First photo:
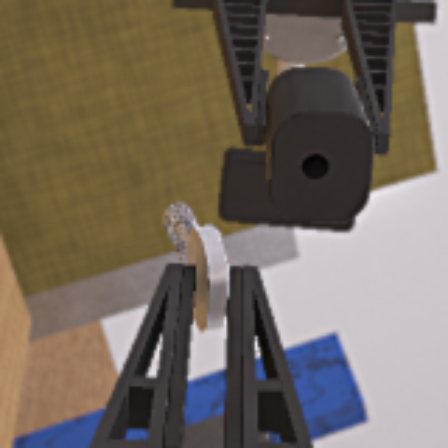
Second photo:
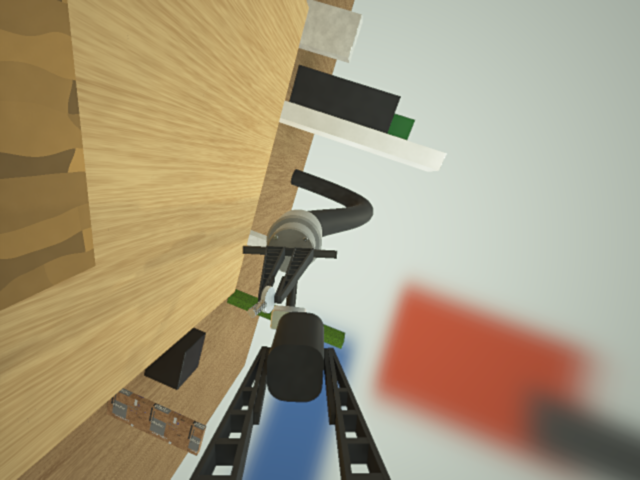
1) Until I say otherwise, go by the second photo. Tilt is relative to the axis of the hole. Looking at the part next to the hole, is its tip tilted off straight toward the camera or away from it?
Its tip is tilted off away from the camera.
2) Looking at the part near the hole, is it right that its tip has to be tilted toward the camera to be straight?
Yes
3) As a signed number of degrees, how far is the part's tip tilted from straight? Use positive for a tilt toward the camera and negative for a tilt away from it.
-7°
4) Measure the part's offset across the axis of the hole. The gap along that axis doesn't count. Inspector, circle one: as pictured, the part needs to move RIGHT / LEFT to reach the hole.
Right
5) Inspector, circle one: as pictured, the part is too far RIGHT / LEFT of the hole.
Left
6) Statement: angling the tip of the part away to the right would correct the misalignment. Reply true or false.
true
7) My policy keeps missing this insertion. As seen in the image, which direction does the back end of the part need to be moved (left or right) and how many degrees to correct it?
Left, 19 degrees
